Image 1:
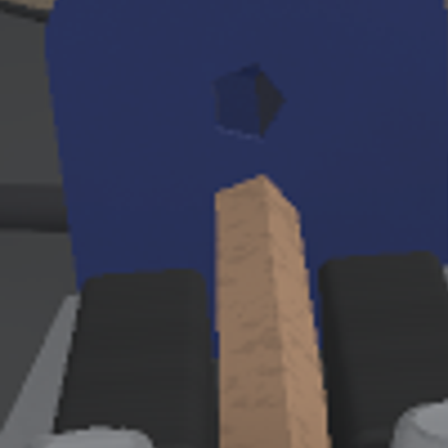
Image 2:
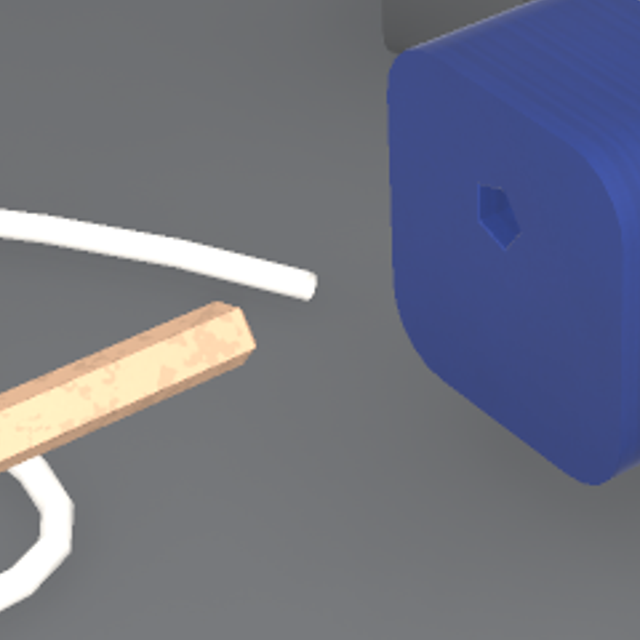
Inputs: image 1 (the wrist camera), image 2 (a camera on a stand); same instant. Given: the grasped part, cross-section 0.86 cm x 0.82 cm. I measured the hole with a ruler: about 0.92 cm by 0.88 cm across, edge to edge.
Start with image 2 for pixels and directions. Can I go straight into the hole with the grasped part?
Yes. It's lined up and straight, so slide it straight in.
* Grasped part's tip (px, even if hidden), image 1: [253, 213]
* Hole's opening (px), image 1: [246, 103]
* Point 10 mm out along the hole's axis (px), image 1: [247, 126]
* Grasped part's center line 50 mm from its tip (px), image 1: [270, 432]
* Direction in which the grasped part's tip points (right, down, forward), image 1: [-0.08, -0.48, 0.87]
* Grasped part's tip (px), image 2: [238, 329]
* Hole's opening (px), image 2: [496, 215]
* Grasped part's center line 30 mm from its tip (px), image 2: [26, 422]
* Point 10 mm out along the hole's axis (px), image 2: [436, 242]
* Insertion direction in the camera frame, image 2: [0.73, -0.34, 0.59]
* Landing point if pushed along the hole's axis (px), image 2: [496, 216]
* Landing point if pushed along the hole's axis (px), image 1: [245, 105]
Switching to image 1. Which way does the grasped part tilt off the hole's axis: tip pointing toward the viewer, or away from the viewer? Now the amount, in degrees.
0 deg
